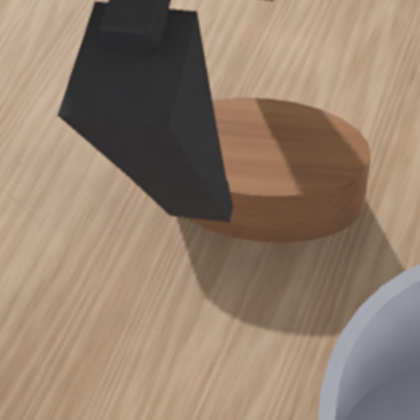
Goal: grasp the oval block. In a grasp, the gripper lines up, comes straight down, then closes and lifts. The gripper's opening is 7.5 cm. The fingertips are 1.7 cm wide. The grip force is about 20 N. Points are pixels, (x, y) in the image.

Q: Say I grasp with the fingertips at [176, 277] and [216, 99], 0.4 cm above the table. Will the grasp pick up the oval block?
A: Yes.
